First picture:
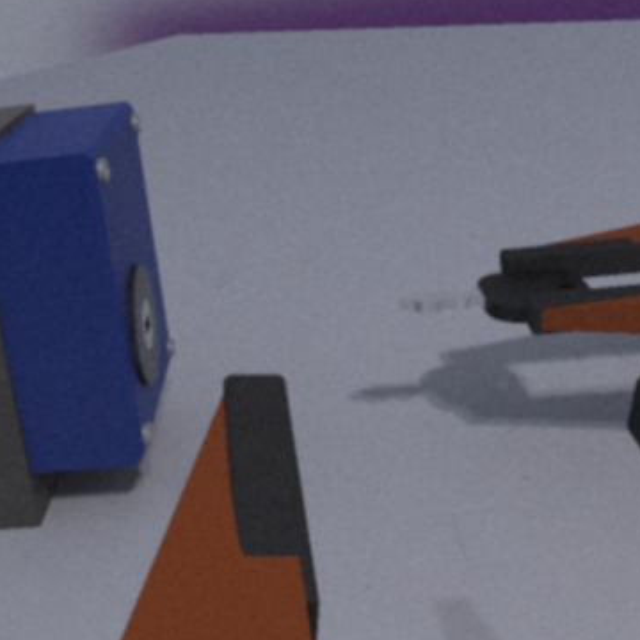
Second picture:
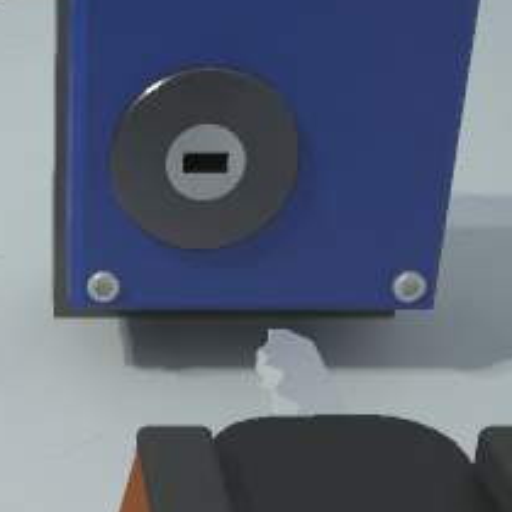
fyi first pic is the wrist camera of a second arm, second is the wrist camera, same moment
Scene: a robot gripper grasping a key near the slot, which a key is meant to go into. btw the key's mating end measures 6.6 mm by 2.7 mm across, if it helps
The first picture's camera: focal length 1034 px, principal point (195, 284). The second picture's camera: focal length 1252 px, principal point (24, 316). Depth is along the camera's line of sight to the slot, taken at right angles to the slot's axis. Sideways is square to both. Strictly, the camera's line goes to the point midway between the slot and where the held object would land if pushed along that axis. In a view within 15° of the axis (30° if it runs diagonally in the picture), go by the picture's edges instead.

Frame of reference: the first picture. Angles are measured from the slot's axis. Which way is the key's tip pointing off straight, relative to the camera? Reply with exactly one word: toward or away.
toward
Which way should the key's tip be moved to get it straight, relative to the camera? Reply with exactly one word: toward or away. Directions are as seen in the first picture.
away
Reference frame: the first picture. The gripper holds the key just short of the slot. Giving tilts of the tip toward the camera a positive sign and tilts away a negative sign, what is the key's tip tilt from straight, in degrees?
+2.8°
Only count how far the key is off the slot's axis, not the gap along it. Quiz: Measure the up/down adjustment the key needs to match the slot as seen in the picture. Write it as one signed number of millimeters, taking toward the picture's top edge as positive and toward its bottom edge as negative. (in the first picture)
+0.8 mm
